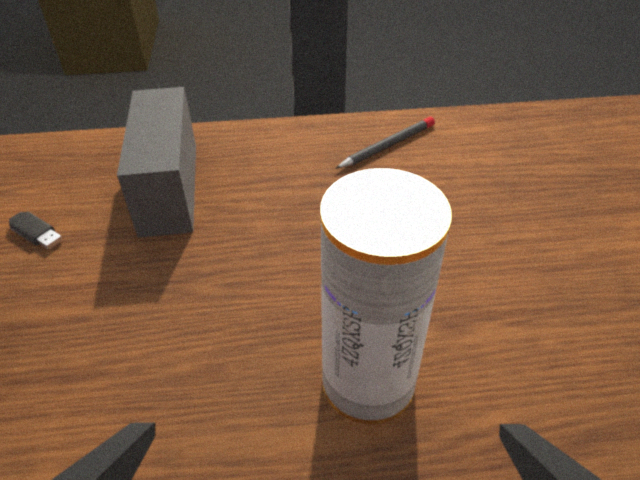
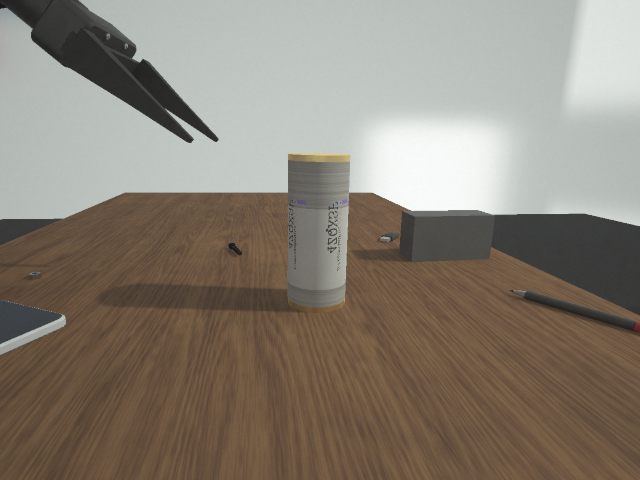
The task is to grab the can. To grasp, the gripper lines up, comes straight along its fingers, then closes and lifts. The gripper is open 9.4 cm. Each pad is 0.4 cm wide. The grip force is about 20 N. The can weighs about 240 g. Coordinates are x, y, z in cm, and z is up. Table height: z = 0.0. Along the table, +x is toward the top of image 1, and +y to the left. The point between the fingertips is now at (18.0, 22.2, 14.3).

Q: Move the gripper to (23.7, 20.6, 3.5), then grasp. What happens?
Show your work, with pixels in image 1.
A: Open fingertips: (261, 420) and (456, 420)
Their height above the table: 3.5 cm
Way in: clear.
Between the pads: nothing. They close 1.9 cm short of it.
Answer: The fingers miss it, and close on air.
